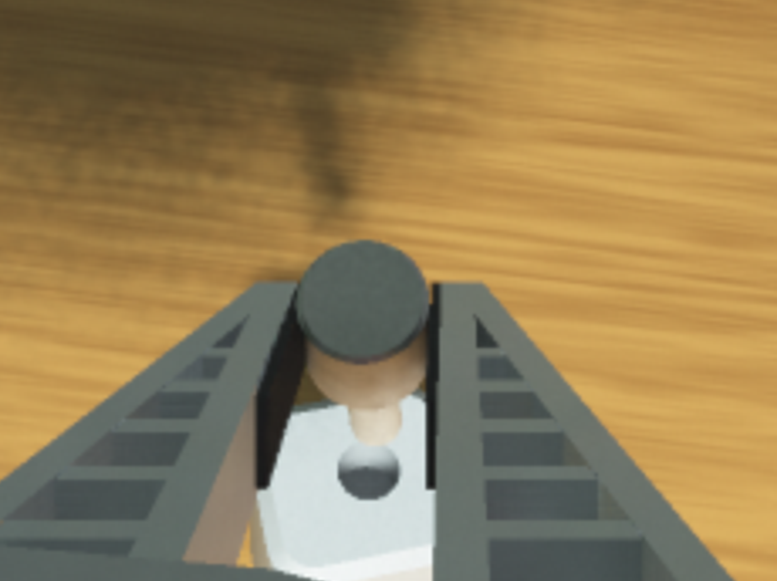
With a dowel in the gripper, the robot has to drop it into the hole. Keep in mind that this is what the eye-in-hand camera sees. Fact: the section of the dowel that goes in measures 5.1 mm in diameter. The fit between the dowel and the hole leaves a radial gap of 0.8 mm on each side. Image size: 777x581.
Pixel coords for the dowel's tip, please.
(376, 421)
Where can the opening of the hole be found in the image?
(368, 470)
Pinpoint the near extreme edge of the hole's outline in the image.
(364, 500)
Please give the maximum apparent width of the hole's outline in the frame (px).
63 px
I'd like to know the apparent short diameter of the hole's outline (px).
59 px
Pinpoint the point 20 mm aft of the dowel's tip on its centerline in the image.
(368, 349)
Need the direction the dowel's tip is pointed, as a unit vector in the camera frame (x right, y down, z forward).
[0.00, 0.47, 0.88]
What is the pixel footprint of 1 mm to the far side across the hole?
8.9
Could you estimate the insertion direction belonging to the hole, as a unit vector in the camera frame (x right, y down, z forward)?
[-0.08, 0.54, 0.84]
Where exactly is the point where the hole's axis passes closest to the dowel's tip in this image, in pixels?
(376, 412)
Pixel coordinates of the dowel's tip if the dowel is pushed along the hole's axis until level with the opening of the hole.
(368, 479)
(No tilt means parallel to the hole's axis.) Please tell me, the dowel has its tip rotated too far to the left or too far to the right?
Too far to the right.
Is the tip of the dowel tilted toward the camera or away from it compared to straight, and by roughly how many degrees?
Away from the camera, 5°
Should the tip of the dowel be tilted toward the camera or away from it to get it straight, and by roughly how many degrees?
Toward the camera, 5°
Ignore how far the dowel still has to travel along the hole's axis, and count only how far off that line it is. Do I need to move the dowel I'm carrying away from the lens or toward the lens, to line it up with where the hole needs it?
I need to move it away from the lens.
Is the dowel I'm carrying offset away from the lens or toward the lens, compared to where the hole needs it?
It's offset toward the lens.
